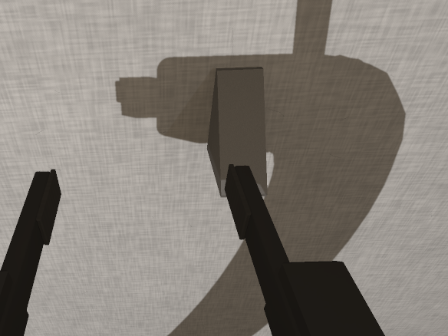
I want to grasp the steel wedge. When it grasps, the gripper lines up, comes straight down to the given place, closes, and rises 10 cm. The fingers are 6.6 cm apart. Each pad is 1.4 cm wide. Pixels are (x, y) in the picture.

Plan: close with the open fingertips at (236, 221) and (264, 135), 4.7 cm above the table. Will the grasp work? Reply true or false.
false
